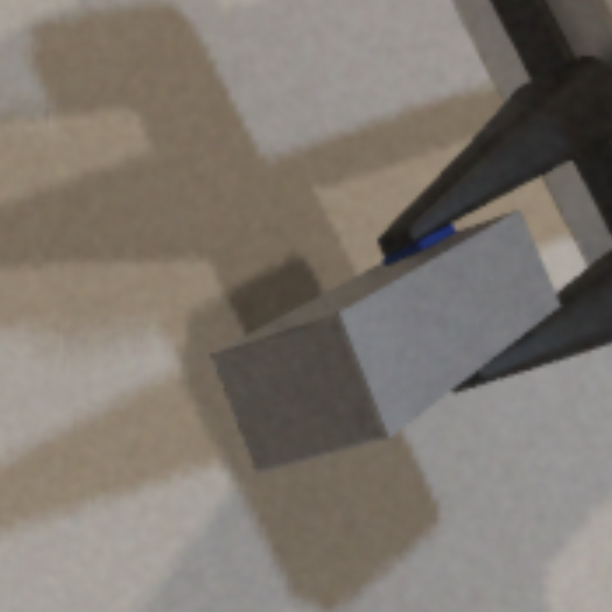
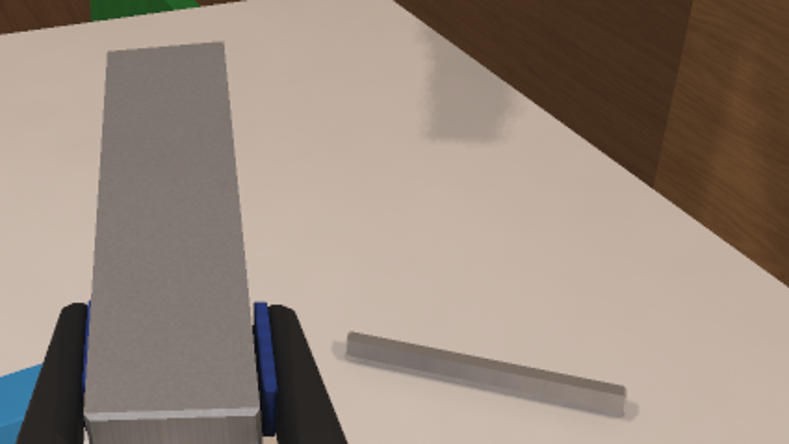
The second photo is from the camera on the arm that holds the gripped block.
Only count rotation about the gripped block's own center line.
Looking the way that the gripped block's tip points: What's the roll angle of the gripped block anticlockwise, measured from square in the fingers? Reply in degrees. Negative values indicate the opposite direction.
5
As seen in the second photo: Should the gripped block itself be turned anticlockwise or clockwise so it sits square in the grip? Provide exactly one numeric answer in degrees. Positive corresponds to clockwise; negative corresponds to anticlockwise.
5
